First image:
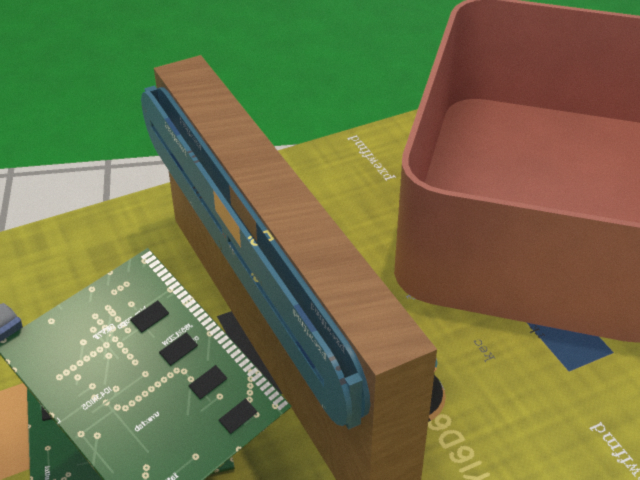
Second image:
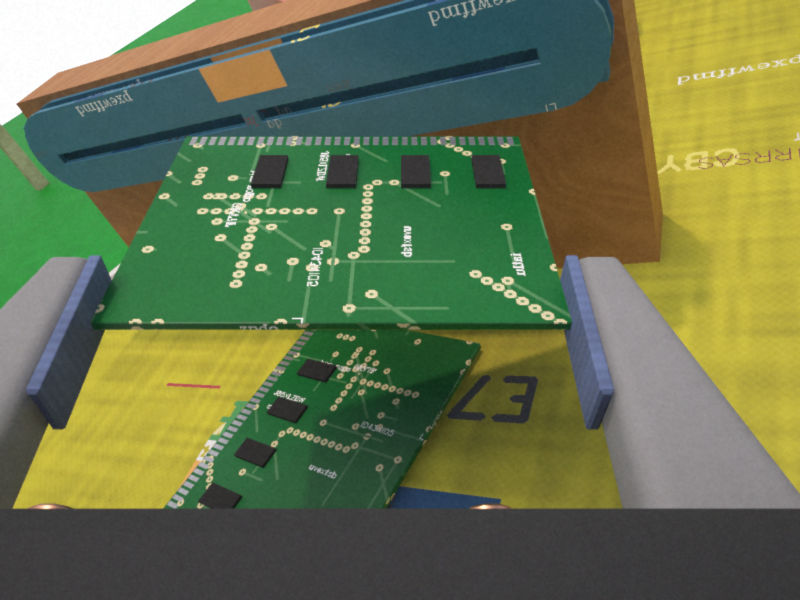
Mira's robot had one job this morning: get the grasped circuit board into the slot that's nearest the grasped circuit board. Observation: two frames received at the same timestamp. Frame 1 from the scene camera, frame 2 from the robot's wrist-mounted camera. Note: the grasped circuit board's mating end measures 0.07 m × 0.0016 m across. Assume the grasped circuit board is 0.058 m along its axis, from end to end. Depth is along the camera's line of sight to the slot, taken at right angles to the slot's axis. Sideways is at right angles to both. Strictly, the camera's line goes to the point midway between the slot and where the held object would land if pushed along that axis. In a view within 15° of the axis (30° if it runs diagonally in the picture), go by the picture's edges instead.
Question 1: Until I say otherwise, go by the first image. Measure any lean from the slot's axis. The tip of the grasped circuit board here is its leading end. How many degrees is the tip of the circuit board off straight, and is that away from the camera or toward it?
11.8°, away from the camera
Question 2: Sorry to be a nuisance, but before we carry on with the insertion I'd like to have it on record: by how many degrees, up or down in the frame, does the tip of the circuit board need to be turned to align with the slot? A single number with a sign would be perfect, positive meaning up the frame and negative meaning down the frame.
-14.1°
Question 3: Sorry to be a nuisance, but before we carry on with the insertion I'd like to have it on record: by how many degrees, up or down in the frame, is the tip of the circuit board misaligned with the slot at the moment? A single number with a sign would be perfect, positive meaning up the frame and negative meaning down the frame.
+14.1°
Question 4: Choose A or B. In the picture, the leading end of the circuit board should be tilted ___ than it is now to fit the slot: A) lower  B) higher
A
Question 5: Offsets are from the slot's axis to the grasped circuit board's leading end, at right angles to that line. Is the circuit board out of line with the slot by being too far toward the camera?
No
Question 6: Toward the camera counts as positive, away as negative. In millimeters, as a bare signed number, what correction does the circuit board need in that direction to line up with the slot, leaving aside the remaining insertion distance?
2
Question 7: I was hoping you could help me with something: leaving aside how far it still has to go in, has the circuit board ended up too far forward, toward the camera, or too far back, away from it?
back
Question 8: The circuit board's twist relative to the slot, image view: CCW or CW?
CW
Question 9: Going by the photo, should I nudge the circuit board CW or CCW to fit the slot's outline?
Nudge it 20.5° CCW.
